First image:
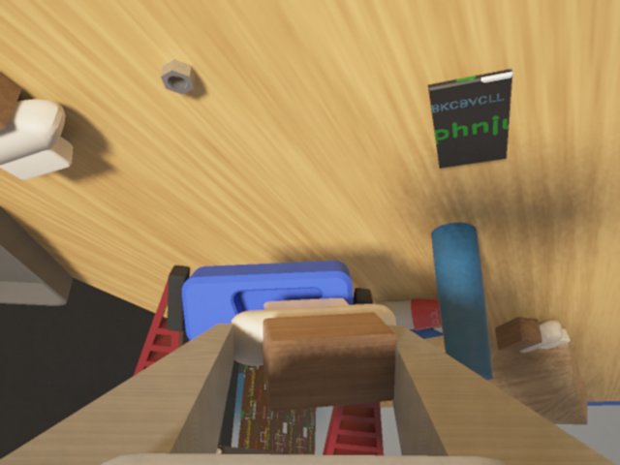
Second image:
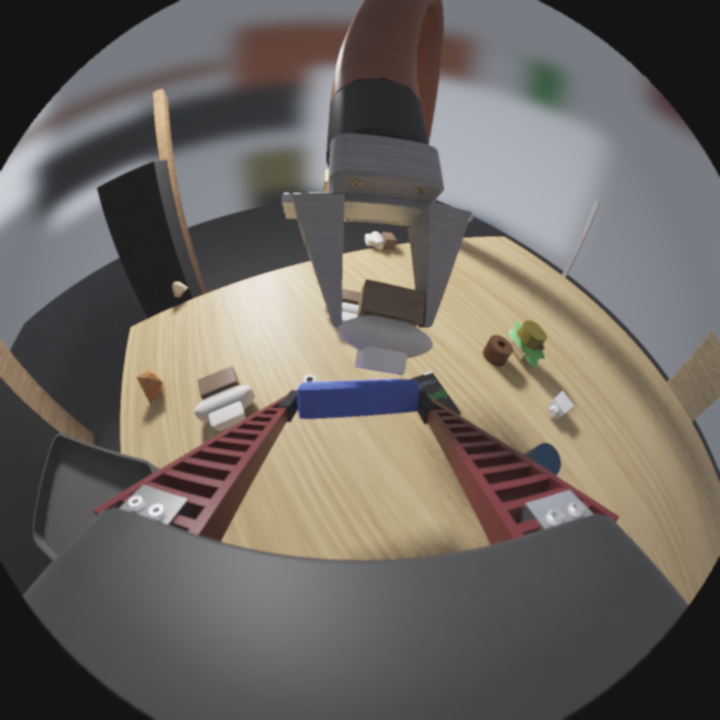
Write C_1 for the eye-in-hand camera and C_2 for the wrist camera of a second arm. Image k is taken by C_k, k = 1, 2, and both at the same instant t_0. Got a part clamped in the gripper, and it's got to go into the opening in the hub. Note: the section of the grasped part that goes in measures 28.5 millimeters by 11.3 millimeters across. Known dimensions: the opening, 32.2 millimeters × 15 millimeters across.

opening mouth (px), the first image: (278, 310)
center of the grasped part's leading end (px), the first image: (304, 314)
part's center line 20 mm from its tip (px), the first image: (315, 335)
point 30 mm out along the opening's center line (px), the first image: (270, 347)
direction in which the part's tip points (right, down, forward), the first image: [-0.18, -0.16, 0.97]
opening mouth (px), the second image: (364, 381)
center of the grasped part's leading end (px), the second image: (381, 371)
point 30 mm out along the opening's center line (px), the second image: (362, 324)
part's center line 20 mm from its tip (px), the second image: (386, 335)
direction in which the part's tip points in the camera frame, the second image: [-0.15, 0.99, -0.07]
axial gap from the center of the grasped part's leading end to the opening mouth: 4.8 mm
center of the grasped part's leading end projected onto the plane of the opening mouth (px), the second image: (381, 380)
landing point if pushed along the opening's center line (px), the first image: (304, 309)

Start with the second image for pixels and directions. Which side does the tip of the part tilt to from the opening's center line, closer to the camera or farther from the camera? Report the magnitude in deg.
5 degrees closer

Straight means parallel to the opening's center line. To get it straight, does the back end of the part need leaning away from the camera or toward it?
Toward the camera

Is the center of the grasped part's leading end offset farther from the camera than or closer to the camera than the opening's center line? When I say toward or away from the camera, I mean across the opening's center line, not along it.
farther

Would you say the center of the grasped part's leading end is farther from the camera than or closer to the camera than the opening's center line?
farther

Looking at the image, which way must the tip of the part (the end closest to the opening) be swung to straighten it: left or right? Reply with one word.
right

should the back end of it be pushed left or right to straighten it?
left

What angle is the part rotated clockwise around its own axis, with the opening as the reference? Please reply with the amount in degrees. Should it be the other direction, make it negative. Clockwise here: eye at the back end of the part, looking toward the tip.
+3
